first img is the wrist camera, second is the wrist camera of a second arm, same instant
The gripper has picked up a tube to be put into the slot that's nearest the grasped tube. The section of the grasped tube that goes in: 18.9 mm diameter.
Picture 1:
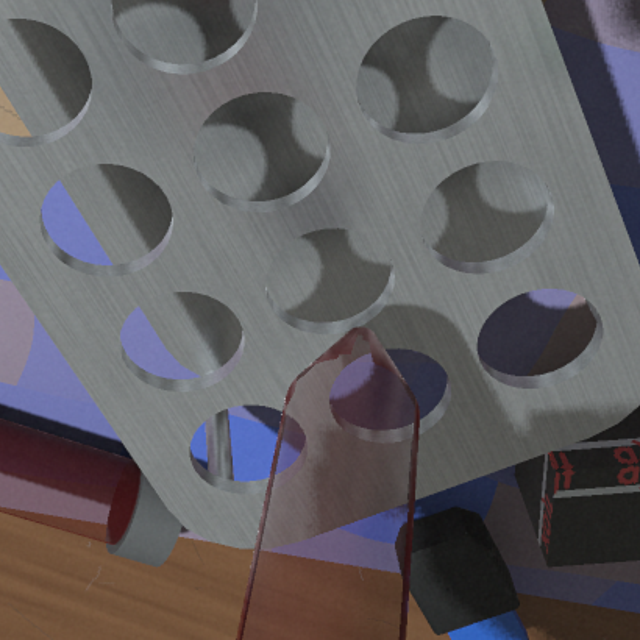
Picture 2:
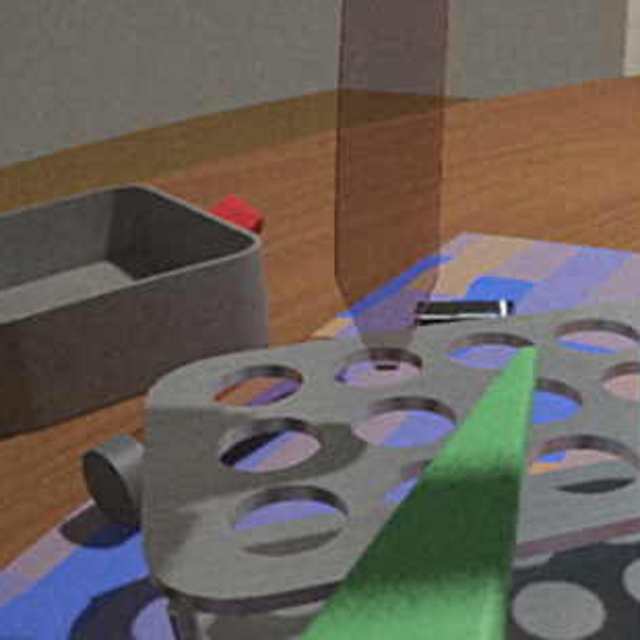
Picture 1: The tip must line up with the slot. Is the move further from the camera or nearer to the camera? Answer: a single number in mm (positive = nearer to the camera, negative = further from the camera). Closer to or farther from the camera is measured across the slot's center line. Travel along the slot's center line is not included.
2.6
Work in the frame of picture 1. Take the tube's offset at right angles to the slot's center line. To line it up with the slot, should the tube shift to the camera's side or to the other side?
the camera's side
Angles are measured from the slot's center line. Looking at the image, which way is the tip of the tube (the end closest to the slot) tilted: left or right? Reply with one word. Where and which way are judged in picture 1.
right
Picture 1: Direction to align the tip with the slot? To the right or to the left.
left
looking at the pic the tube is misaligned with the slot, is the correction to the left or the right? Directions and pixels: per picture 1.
to the left
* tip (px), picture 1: [361, 339]
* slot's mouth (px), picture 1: [329, 282]
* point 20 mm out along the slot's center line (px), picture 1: [347, 361]
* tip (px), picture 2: [386, 367]
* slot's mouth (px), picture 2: [403, 420]
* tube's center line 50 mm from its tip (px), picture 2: [391, 91]
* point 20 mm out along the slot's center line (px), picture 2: [398, 323]
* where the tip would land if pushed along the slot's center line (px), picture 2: [390, 427]
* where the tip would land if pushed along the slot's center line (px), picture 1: [349, 291]
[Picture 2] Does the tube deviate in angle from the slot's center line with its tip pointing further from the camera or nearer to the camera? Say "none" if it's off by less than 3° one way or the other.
nearer
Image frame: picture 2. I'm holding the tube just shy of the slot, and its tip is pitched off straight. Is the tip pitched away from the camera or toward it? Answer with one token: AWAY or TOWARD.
TOWARD
